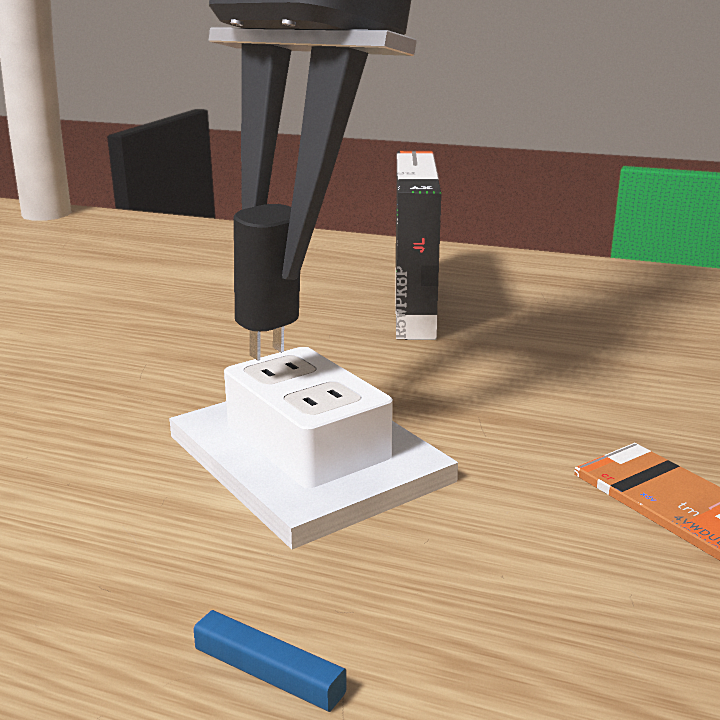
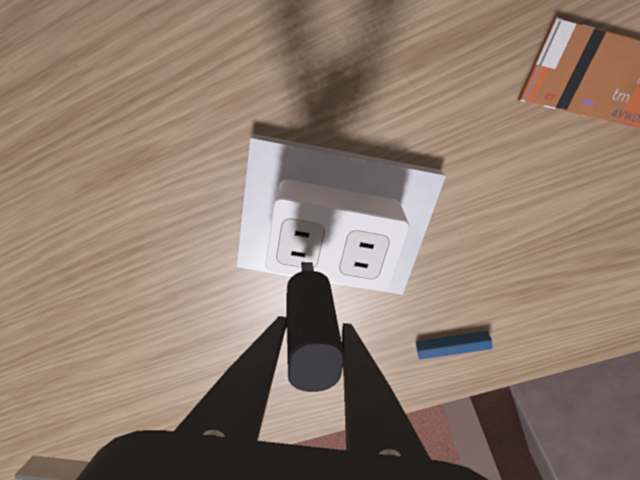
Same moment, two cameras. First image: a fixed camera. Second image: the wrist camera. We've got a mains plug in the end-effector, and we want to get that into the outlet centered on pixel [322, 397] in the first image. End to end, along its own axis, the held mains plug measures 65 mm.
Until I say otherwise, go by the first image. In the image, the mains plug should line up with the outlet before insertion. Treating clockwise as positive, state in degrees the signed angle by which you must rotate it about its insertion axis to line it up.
+6°

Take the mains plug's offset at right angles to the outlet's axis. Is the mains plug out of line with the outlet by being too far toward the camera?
No

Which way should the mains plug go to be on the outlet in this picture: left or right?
right

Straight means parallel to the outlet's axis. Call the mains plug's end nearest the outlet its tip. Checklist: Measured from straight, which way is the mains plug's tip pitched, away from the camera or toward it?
The tip is pitched 5° away from the camera.

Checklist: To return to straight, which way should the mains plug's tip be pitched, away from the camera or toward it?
The tip should be pitched 5° toward the camera.

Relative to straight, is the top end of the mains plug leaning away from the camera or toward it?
It leans 5 degrees toward the camera.

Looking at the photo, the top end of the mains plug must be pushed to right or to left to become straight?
left

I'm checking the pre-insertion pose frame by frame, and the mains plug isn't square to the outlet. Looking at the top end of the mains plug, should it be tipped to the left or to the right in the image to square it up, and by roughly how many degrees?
To the left, about 3°
